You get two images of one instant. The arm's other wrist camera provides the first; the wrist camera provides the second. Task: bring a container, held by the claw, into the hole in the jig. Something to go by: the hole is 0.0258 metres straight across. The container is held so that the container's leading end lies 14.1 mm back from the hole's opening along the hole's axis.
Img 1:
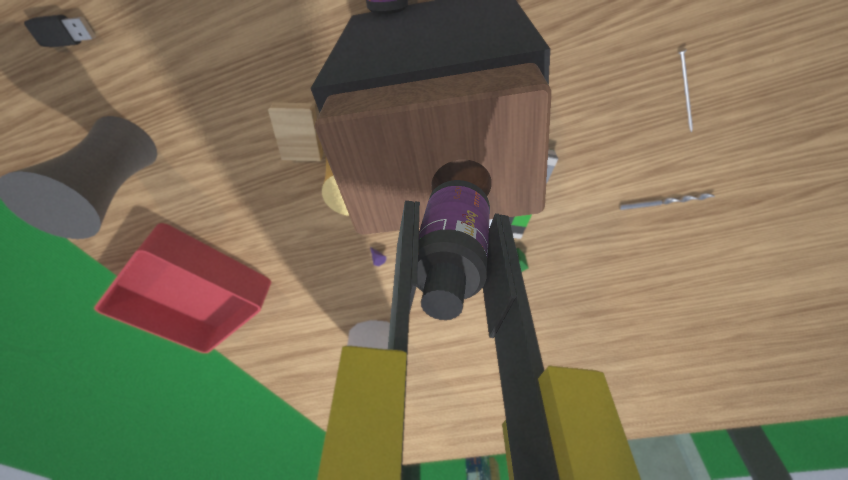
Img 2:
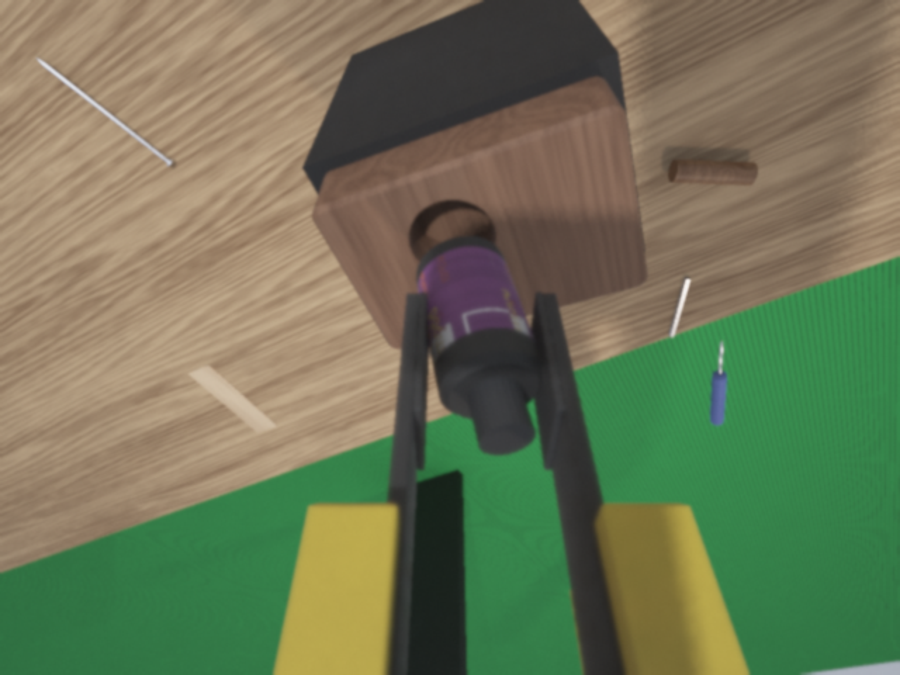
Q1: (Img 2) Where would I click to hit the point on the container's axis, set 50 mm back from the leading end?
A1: [501, 419]
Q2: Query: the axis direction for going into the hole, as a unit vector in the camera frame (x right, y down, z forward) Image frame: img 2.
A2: [0.00, -0.68, 0.73]
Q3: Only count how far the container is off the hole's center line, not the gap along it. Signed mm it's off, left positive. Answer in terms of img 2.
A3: -1.9 mm
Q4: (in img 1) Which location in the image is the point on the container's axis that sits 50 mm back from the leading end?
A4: [443, 293]
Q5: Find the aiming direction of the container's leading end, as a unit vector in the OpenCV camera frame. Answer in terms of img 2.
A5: [-0.17, -0.73, 0.66]
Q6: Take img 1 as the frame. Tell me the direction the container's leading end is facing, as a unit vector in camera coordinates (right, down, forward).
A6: [0.15, -0.59, 0.79]
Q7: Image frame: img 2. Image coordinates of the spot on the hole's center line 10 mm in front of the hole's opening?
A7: [452, 258]
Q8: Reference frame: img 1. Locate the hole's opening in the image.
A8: [461, 185]
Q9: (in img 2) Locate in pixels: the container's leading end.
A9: [459, 267]
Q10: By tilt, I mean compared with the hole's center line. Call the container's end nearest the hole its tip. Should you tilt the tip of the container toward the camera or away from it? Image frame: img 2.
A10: away
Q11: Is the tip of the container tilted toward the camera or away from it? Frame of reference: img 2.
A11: toward
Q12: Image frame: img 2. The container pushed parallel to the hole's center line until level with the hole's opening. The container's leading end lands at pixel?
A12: [458, 239]
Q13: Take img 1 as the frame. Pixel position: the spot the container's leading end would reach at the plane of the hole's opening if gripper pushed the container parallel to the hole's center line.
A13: [457, 184]
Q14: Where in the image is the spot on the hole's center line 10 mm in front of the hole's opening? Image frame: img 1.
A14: [462, 200]
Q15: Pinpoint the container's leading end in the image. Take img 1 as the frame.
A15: [459, 205]
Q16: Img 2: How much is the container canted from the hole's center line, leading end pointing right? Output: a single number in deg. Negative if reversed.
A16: -10
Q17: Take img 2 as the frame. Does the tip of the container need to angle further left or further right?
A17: Further right
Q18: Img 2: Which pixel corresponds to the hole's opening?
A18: [452, 239]
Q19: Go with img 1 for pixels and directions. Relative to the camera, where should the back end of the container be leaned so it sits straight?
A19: Away from the camera
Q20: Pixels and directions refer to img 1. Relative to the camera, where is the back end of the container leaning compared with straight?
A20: Toward the camera
